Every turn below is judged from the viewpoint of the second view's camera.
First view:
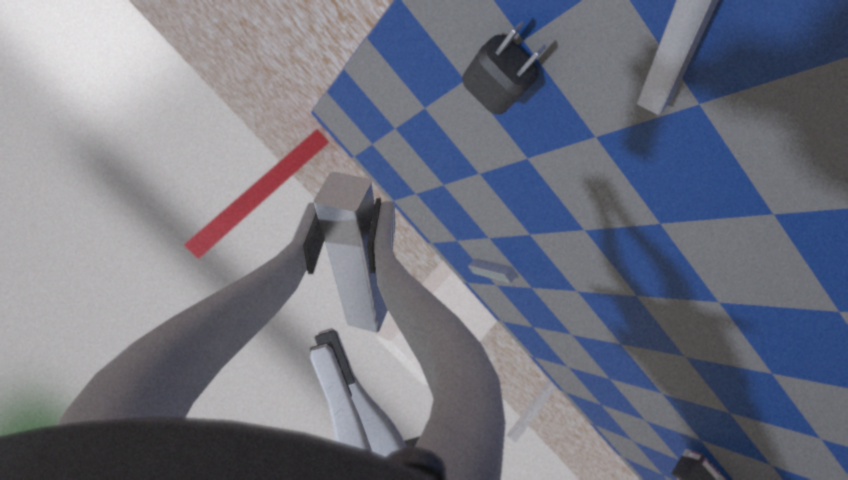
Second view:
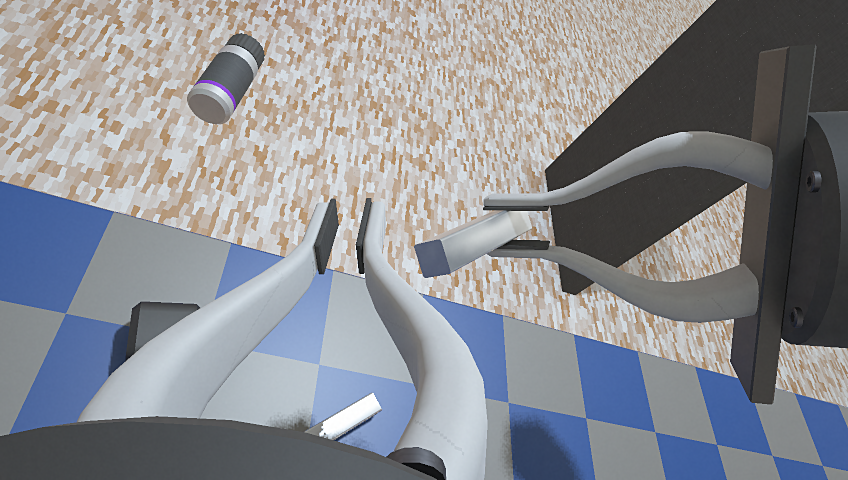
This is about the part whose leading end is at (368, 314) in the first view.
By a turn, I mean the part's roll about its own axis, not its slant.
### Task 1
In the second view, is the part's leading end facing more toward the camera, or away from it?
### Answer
toward
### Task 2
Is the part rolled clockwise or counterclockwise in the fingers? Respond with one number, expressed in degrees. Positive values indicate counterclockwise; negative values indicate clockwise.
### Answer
17
